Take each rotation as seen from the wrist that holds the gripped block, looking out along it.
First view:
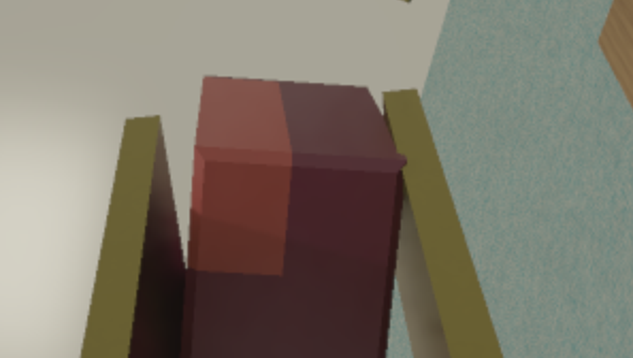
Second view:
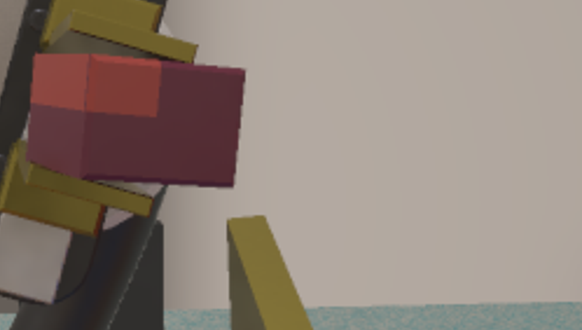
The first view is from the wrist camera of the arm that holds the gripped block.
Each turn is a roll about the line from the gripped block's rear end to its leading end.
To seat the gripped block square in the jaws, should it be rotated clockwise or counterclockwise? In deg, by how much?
Counterclockwise, 11 degrees
